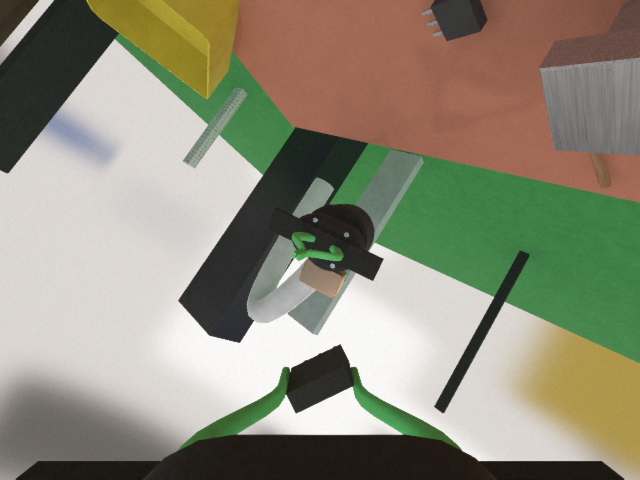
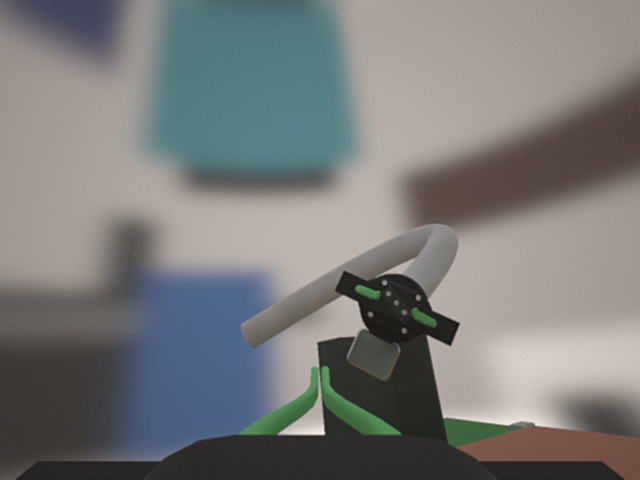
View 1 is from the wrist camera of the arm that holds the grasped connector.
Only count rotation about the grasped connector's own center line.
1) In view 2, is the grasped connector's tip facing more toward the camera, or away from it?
toward
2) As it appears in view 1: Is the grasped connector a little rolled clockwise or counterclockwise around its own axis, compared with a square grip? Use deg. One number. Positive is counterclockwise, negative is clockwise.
26
